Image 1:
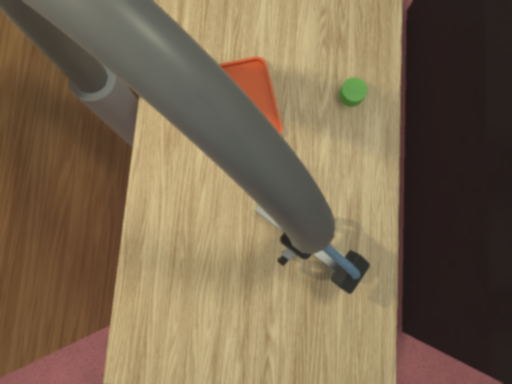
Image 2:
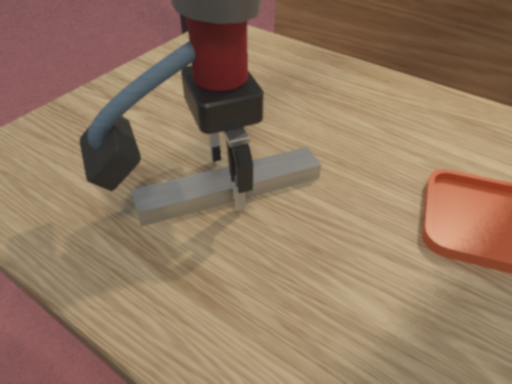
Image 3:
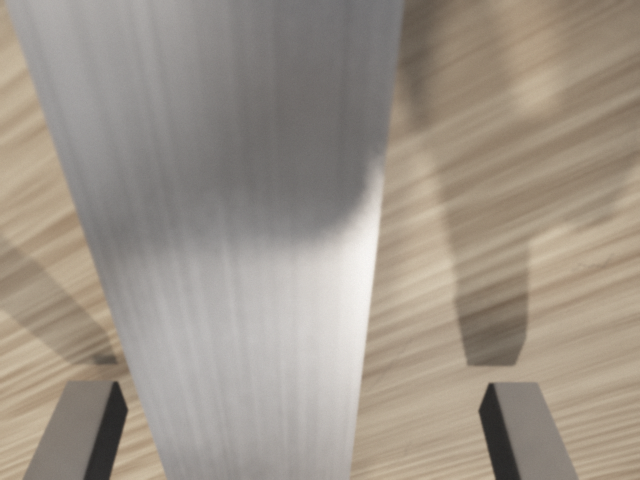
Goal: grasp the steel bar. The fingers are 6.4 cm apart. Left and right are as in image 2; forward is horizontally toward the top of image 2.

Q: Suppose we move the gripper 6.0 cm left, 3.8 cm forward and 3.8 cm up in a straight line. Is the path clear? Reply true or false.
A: false
